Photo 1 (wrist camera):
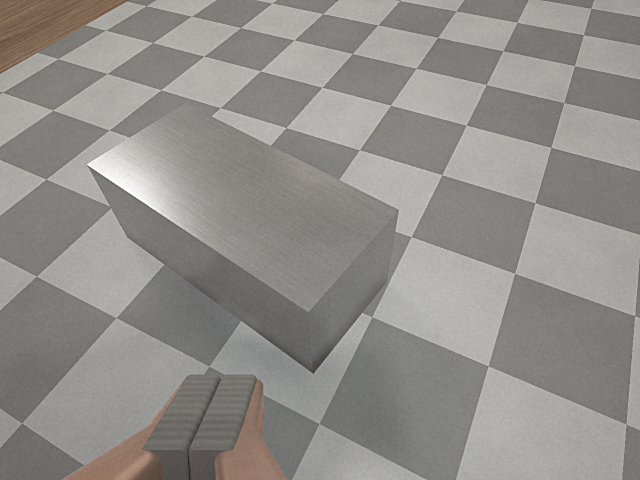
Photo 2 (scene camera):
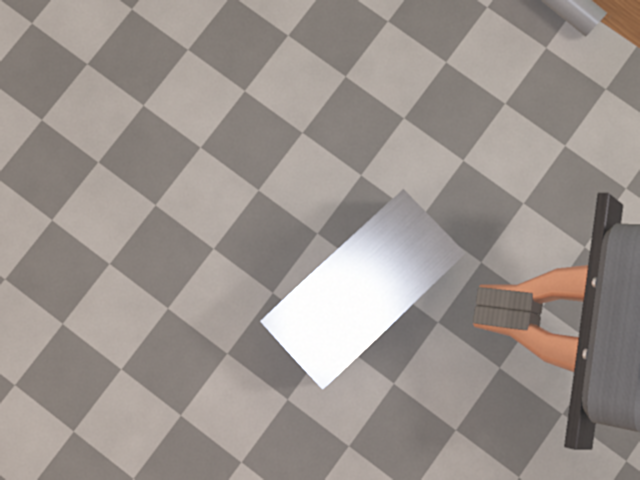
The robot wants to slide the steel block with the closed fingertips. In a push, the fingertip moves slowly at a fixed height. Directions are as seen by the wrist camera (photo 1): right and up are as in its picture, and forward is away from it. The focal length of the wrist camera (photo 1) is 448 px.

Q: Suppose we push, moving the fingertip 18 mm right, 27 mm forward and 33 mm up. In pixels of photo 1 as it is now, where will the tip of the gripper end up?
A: (294, 272)

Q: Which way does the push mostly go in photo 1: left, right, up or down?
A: up

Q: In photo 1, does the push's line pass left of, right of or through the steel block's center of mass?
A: Right of it

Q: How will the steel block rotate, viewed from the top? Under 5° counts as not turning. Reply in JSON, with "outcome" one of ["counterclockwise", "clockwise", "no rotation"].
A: {"outcome": "counterclockwise"}
